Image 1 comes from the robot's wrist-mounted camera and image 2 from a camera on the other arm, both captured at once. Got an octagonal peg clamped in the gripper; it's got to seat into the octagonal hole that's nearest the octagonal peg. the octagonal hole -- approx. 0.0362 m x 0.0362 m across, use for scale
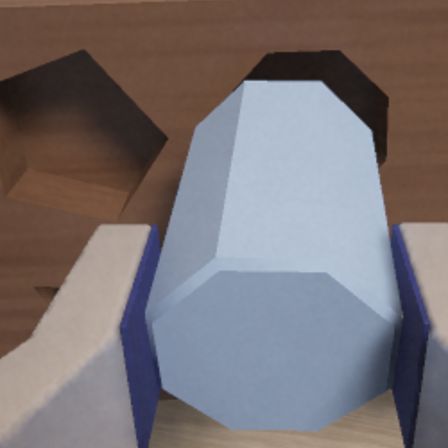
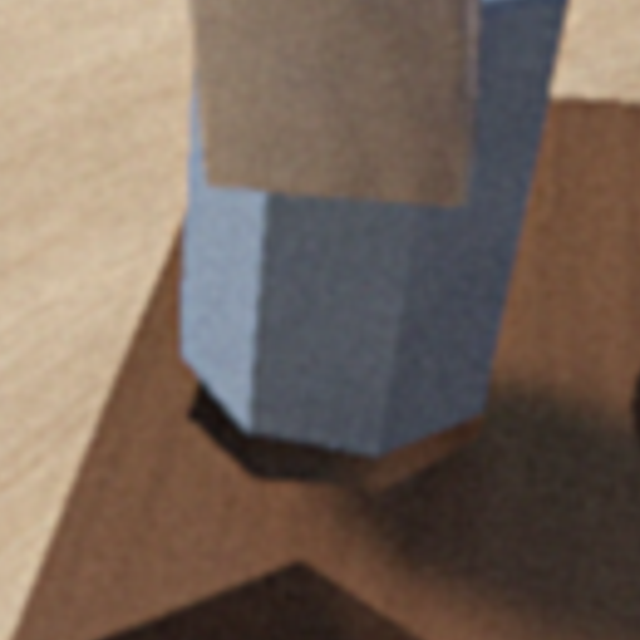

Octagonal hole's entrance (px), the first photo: (305,132)
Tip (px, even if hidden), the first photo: (283,156)
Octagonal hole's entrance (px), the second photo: (339,388)
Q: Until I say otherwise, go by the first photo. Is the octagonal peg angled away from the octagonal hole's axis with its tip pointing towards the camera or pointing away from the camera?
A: Towards
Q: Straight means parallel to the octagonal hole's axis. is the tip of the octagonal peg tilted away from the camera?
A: no
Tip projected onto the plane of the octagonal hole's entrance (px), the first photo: (282,139)
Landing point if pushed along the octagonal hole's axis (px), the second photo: (343,414)
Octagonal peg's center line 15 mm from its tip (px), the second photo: (354,248)
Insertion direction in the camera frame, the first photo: [-0.03, -0.47, 0.88]
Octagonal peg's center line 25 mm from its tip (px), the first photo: (280,230)
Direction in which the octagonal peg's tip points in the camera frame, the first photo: [0.01, -0.59, 0.81]
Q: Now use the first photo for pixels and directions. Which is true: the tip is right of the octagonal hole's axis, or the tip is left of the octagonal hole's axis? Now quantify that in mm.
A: 5 mm left
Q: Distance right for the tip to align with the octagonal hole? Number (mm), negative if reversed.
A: 5
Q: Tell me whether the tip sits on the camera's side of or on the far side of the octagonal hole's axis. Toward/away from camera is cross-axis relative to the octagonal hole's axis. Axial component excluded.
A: Far side
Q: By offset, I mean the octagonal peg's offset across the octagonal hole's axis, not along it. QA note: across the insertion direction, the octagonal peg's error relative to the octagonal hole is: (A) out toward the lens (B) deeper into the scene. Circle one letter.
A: B
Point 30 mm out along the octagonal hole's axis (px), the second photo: (331,181)
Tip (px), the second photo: (340,350)
